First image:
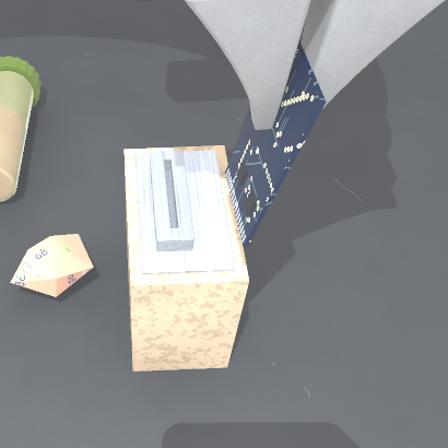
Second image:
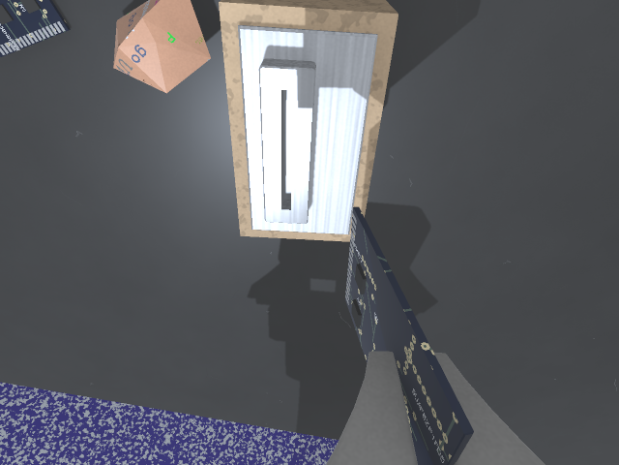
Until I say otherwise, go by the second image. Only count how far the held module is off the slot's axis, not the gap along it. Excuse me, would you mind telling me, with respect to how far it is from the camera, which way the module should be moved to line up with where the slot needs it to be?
Nearer the camera
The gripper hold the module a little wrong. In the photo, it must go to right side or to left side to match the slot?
Left side
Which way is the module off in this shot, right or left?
It's off to the right.
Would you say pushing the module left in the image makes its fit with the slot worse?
No
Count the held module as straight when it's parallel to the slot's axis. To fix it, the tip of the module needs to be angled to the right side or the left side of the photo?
It needs to be angled to the right side.
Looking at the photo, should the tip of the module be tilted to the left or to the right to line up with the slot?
To the right.
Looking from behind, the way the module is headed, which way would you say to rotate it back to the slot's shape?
Clockwise.
